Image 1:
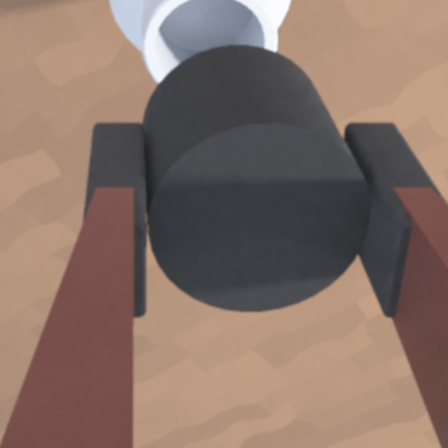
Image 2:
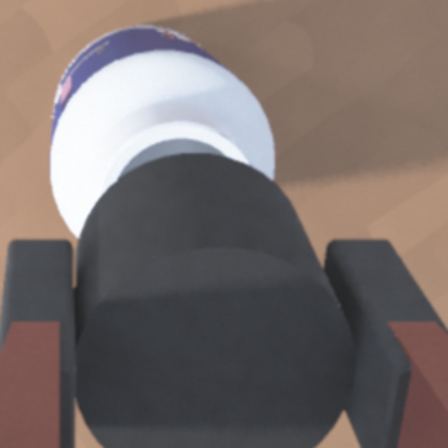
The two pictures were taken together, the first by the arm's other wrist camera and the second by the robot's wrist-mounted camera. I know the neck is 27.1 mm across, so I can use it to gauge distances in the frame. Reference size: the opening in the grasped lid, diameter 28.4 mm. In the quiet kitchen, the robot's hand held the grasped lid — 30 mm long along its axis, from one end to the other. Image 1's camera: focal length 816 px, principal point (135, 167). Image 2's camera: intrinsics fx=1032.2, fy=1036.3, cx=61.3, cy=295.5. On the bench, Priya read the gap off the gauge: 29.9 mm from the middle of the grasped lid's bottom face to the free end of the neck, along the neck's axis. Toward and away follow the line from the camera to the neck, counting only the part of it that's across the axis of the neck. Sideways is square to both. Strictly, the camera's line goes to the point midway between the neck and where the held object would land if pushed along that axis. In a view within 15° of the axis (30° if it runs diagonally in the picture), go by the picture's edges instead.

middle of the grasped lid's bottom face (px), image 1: (232, 130)
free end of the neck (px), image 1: (209, 46)
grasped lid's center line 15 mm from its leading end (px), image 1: (244, 172)
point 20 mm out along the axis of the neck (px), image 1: (217, 99)
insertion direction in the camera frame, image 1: [0.00, -0.59, 0.80]
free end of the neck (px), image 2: (178, 205)
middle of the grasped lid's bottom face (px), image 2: (189, 260)
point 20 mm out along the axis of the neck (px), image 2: (193, 240)
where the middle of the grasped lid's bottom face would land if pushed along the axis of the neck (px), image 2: (168, 204)
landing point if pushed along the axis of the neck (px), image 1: (218, 47)
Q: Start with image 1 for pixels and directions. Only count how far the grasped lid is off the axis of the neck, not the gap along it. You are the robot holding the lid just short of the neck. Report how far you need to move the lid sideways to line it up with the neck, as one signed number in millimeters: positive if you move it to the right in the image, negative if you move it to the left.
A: -1.7 mm
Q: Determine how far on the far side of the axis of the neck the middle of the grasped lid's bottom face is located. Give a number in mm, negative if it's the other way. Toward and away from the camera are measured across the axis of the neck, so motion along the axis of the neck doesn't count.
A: 0.4
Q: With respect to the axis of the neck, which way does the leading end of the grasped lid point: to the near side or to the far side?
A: far side
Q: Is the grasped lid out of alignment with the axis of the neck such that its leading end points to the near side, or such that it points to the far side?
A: far side
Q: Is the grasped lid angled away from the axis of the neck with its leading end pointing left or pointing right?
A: left
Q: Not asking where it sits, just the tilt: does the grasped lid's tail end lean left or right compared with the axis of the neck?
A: right
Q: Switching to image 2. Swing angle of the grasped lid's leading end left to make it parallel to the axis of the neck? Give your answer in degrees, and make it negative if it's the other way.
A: 4
